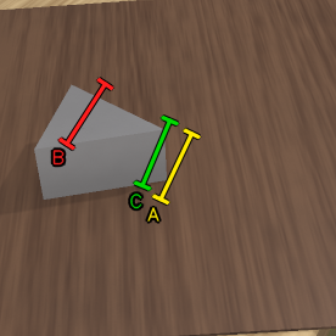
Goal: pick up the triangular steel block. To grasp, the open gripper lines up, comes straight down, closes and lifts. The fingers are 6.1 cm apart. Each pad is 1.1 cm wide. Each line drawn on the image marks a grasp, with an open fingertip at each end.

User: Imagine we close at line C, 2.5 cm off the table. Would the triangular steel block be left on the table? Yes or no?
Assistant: Yes
